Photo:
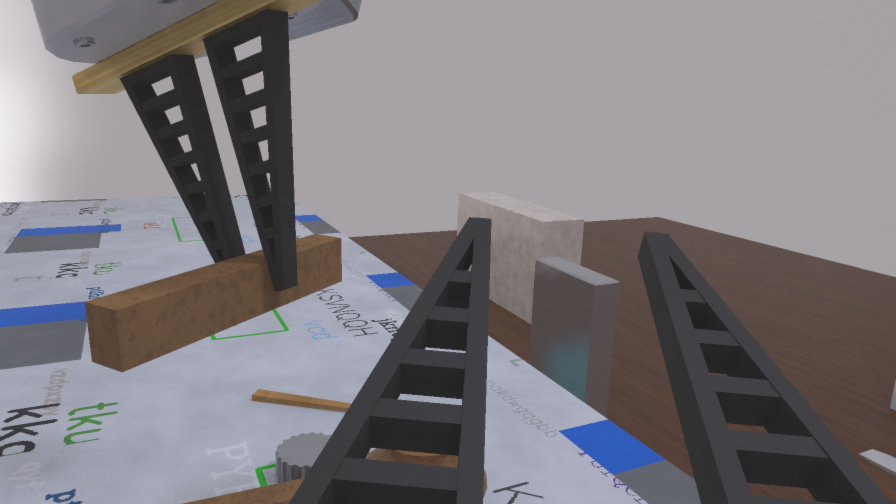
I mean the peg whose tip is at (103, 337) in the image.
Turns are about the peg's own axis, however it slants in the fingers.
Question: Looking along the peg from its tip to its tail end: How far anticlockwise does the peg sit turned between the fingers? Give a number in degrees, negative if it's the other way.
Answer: -17.0

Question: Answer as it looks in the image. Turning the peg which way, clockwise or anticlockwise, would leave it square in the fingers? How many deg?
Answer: 17.0° anticlockwise

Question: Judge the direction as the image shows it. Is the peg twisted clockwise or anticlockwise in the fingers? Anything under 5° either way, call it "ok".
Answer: clockwise

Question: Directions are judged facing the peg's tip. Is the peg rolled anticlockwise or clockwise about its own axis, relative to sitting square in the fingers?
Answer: clockwise
